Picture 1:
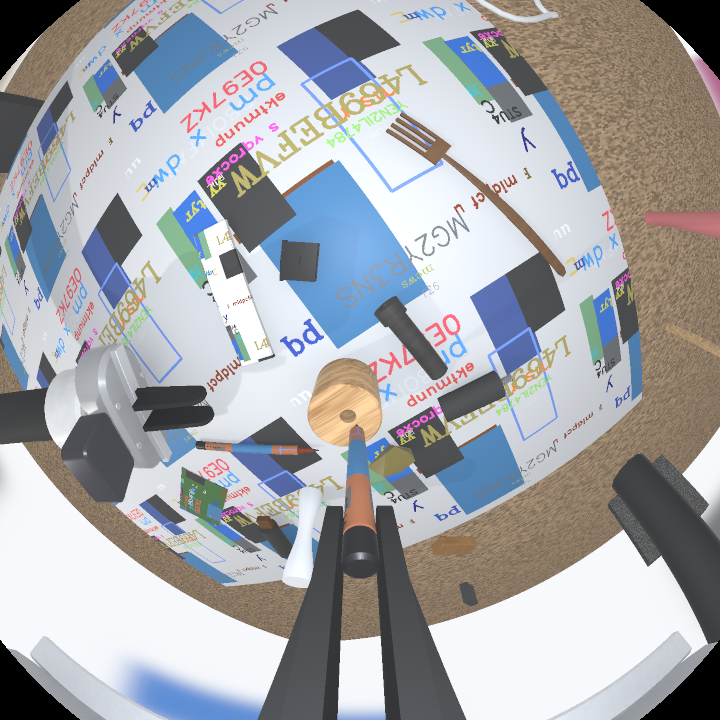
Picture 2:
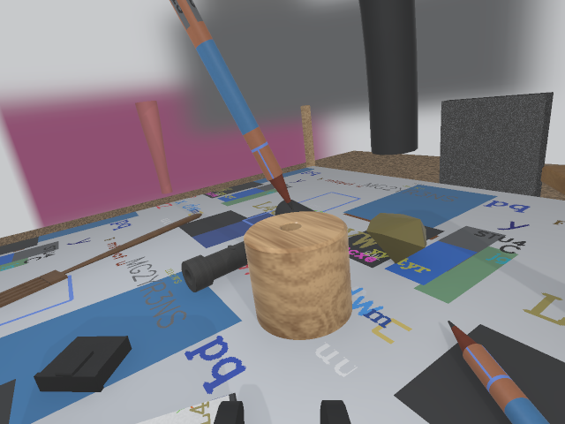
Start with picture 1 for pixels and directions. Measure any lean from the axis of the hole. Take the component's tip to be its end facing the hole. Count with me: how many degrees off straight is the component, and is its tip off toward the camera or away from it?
21 degrees, away from the camera.
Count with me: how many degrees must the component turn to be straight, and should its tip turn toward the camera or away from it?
21 degrees, toward the camera.
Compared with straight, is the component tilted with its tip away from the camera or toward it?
It's tilted with its tip away from the camera.
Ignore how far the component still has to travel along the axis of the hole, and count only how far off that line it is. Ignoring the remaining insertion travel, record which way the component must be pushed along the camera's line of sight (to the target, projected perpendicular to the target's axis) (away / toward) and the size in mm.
Toward, 1.6 mm
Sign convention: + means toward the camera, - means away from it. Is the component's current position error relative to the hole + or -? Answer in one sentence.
The error is -.
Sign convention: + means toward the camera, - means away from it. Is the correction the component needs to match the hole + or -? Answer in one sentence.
The correction is +.
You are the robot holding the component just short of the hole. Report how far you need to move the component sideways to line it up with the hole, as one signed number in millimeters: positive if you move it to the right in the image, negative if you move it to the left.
-5.1 mm
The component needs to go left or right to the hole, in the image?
Left
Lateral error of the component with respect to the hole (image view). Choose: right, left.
Right
